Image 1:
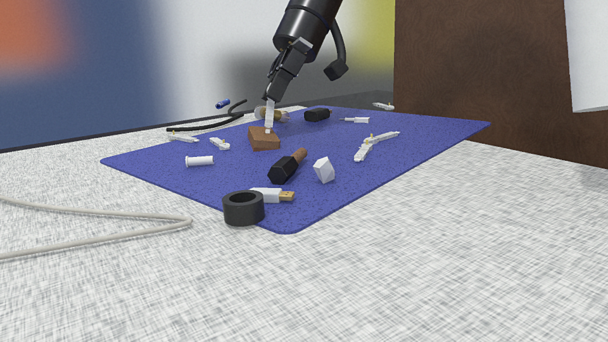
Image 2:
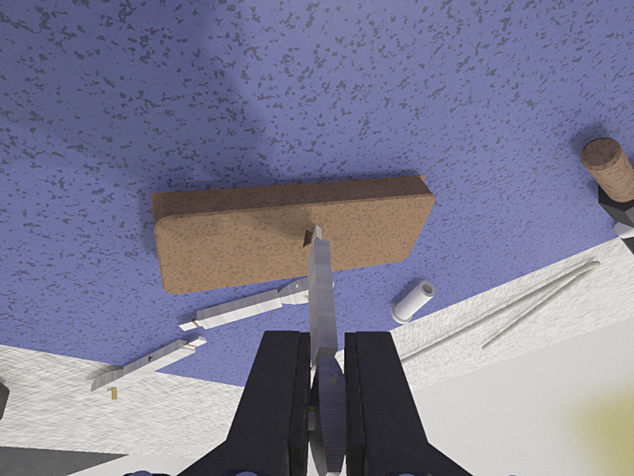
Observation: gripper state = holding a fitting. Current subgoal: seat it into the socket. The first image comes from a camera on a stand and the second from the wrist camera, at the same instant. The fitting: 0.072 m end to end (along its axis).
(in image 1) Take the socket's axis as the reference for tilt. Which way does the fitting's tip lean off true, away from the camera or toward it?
Toward

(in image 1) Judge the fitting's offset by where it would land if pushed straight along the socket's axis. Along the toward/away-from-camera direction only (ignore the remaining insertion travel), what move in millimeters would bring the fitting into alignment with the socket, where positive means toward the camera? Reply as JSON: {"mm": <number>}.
{"mm": -1.9}

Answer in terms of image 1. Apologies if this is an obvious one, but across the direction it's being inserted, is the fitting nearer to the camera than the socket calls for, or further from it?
nearer

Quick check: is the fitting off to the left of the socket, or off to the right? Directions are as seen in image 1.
It's off to the right.
